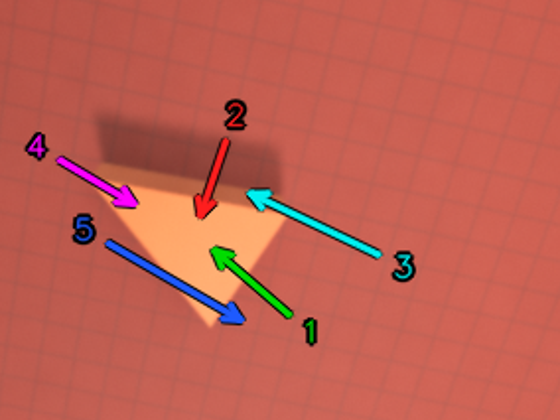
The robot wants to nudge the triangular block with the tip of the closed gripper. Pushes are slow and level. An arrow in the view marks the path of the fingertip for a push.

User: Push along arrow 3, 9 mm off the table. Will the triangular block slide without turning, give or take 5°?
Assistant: No.
